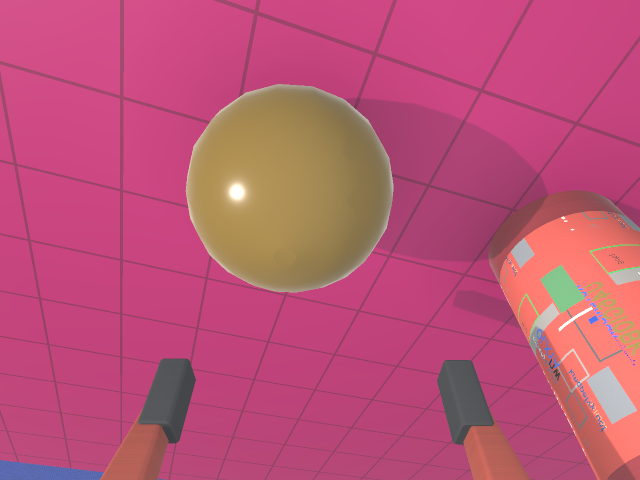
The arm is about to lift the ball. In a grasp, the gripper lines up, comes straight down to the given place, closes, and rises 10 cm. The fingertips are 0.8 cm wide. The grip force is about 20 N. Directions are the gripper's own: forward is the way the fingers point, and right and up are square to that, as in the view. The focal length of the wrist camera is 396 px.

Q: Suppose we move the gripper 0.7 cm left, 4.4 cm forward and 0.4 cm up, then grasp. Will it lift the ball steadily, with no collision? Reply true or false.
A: false
